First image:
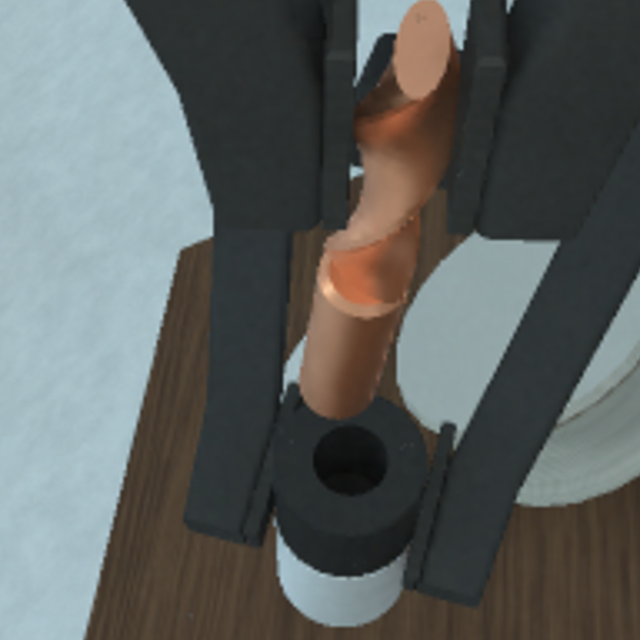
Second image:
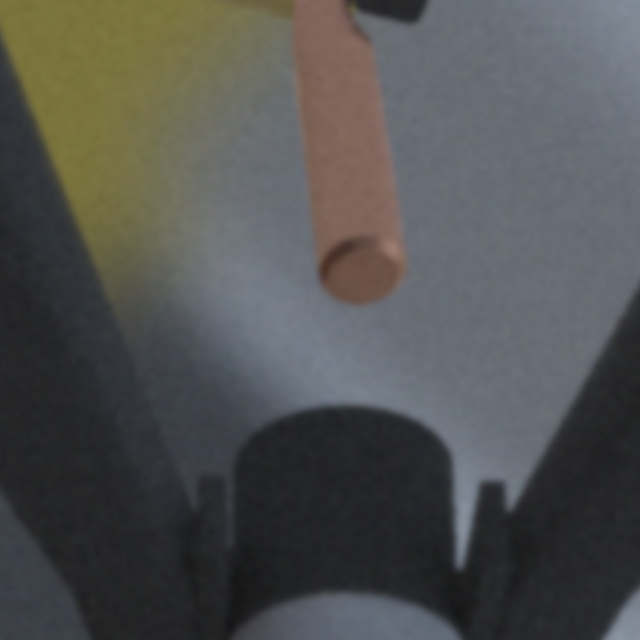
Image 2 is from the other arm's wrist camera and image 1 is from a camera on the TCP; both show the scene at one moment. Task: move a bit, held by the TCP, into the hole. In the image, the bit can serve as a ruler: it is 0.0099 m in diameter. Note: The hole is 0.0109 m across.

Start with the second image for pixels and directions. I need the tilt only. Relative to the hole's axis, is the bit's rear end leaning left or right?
left
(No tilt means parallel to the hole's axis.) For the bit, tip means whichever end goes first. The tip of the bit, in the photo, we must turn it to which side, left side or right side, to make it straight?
left
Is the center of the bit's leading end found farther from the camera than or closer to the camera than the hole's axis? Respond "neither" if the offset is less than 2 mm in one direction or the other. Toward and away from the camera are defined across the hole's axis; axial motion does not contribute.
neither
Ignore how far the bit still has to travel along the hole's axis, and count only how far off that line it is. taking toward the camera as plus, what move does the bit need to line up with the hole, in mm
+0.9 mm
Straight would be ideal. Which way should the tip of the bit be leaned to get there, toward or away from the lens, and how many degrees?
Away from the lens, 2°
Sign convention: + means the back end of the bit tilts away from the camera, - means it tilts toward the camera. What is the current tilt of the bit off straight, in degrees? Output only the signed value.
+2
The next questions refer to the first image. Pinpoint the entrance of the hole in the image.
(350, 460)
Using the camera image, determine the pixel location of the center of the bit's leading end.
(336, 385)
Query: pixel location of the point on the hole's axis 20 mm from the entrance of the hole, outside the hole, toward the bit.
(355, 403)
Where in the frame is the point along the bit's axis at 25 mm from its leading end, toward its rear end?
(356, 305)
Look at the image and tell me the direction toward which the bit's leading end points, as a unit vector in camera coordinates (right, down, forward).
[-0.08, 0.42, 0.91]
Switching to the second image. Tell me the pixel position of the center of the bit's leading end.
(363, 277)
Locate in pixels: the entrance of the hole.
(343, 472)
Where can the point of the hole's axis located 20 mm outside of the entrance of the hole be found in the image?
(341, 314)
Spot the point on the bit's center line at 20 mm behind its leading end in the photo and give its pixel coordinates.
(346, 148)
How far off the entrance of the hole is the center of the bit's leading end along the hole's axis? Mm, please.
25.8 mm
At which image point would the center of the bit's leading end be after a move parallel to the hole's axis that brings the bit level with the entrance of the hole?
(366, 476)
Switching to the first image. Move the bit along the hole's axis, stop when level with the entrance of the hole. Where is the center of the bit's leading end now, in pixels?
(332, 460)
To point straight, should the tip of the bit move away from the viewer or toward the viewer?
toward
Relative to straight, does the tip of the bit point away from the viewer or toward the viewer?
away
